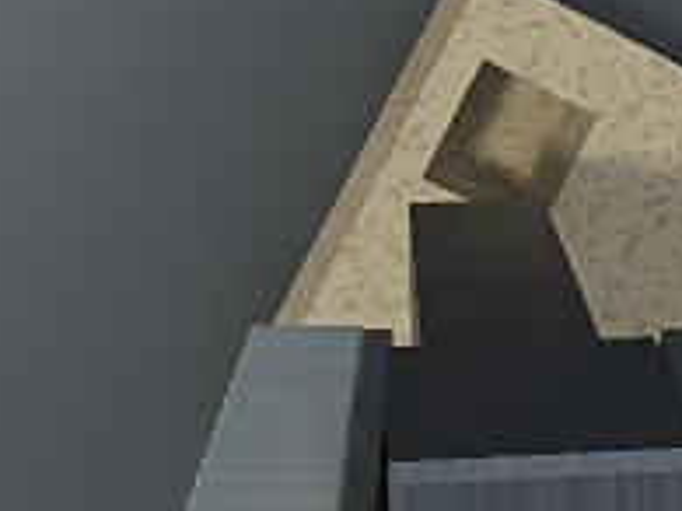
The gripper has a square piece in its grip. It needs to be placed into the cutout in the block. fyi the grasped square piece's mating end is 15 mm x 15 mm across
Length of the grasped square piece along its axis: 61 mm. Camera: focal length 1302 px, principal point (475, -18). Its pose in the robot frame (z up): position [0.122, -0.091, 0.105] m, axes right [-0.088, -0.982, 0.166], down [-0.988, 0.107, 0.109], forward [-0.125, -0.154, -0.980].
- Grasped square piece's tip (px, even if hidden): (476, 263)
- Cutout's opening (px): (510, 147)
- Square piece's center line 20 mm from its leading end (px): (493, 341)
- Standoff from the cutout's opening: 20.2 mm
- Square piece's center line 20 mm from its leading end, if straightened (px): (511, 330)
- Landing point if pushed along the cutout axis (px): (450, 212)
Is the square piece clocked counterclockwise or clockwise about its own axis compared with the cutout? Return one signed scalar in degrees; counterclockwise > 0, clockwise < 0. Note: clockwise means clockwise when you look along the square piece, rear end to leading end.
28
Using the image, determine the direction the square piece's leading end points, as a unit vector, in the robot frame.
[0.04, -0.09, -0.99]
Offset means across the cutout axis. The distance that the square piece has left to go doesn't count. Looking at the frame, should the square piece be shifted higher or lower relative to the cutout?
Higher
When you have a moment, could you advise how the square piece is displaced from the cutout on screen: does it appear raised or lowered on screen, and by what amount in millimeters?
Lowered, 8.2 mm
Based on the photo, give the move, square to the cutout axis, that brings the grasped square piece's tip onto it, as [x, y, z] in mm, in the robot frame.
[7.5, -8.5, 0.0]
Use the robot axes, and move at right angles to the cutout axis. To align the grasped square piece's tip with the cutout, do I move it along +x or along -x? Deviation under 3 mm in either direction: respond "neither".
+x
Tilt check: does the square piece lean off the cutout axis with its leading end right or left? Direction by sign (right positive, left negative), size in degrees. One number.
5
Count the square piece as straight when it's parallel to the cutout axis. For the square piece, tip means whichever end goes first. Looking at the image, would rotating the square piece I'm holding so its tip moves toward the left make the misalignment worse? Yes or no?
No
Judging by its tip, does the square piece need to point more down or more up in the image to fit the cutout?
down
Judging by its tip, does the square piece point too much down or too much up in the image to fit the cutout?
up
